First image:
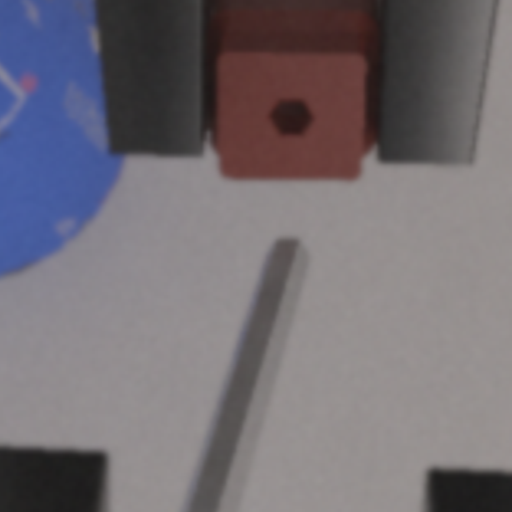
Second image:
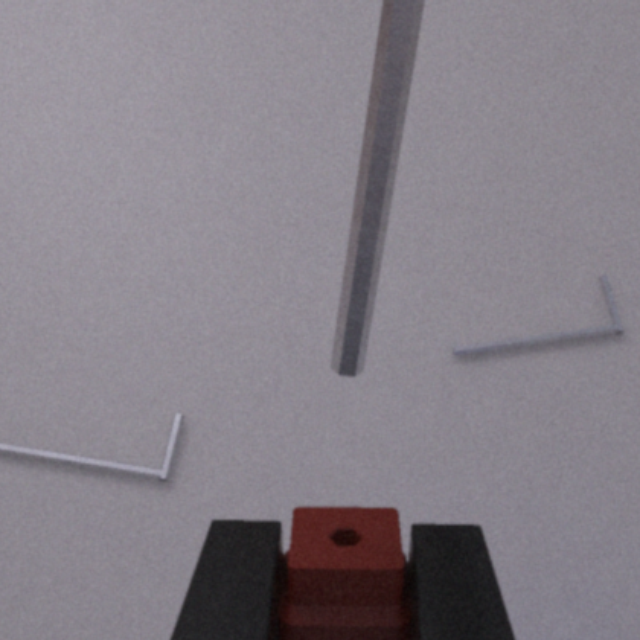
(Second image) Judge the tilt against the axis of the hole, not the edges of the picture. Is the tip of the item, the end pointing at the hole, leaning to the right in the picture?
No
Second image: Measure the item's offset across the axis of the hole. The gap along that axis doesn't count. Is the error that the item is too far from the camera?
Yes
